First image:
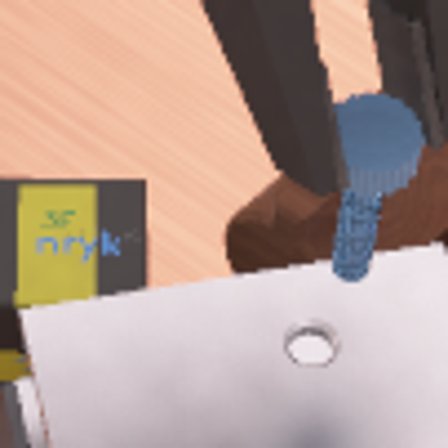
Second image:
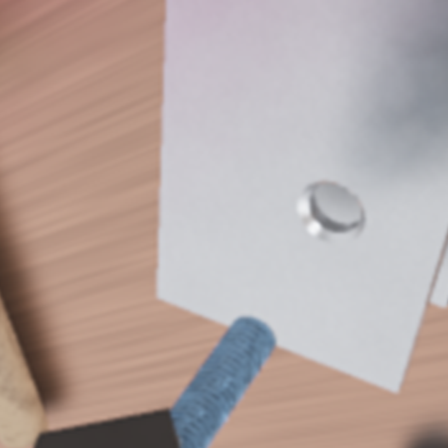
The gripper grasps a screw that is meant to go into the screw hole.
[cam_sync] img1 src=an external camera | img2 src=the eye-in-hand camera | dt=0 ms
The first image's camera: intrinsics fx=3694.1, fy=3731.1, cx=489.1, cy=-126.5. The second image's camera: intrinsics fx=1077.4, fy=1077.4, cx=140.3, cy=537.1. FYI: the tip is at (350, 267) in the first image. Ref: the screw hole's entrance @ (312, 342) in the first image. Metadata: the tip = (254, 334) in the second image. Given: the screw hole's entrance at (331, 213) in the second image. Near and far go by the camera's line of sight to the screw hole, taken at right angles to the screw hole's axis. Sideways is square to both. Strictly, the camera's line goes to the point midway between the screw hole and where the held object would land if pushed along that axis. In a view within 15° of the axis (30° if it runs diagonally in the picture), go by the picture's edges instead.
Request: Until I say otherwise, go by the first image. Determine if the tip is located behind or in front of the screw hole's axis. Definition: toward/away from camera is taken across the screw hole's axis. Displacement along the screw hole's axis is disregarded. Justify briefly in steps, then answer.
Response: The first image: tip at (350, 267), screw hole at (312, 342)
The second image: tip at (254, 334), screw hole at (331, 213)
Let g be the gap along the axis, d the offset away from the first image's camera, and s the offset to the right in the first image
s ≈ 3.8 mm
In the first image it looks 11.8 mm out along the axis: 0.57 g + 0.82 d = 11.8
In the second image it looks 0.8 mm across the axis (right is positive): 1.0 d - 0.04 s = 0.8
Solving: g = 19.3 mm, d = 1.0 mm
Answer: Behind
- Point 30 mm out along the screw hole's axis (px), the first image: (330, 226)
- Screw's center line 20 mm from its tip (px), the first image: (364, 186)
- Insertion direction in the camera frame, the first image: [-0.13, 0.66, 0.74]
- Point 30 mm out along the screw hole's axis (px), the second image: (220, 371)
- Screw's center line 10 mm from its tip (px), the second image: (215, 390)
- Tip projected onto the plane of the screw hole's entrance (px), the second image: (322, 237)
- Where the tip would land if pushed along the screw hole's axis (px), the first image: (337, 341)

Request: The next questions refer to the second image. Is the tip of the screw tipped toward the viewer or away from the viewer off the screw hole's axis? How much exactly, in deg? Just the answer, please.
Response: 0°
